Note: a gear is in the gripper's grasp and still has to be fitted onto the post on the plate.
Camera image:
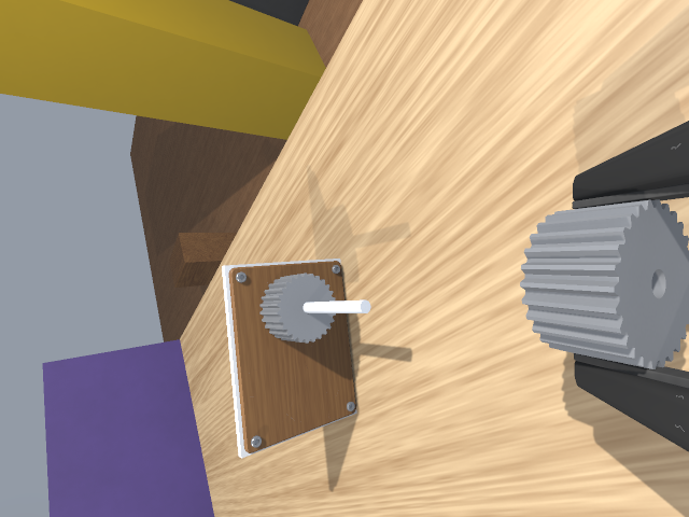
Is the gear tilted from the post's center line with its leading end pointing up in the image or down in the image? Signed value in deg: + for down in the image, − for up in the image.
-6.0

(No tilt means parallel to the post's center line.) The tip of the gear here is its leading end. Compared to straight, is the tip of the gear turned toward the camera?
No

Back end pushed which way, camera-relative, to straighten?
Away from the camera.
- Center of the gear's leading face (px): (565, 280)

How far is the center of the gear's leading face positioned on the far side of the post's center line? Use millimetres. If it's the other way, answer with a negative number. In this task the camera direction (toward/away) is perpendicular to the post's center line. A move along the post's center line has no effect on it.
1

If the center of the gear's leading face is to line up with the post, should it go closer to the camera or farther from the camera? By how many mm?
1 mm closer
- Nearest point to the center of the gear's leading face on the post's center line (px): (566, 304)
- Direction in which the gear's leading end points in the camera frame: [-0.48, 0.01, 0.88]
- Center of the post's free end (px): (365, 306)
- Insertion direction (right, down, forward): [-0.60, 0.11, 0.79]
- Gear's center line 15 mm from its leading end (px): (630, 282)
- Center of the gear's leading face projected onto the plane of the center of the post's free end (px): (366, 292)
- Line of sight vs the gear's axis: 59.2 degrees
